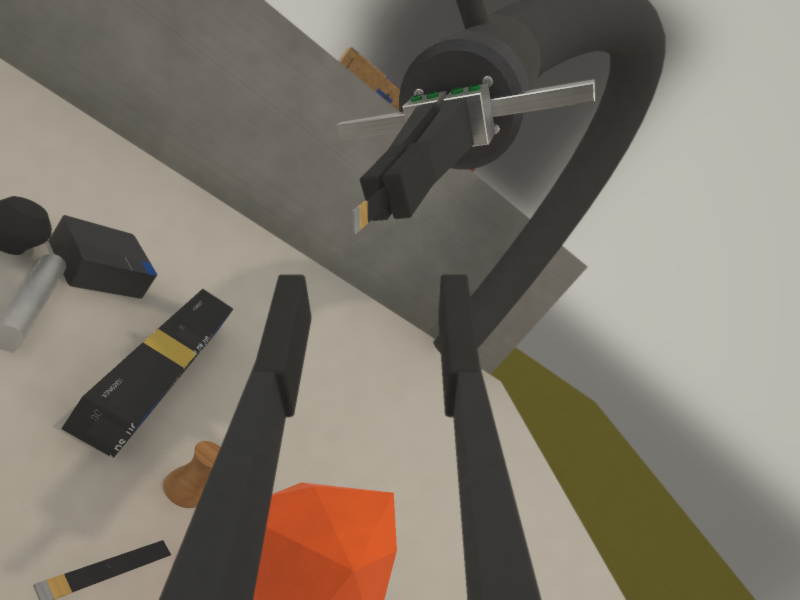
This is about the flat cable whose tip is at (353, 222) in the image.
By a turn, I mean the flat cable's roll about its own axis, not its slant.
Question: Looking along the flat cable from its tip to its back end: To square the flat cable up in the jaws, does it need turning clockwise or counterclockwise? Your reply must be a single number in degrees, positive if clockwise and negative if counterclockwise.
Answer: -13
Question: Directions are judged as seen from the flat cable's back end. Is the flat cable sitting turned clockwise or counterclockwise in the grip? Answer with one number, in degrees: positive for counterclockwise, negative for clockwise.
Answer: 13
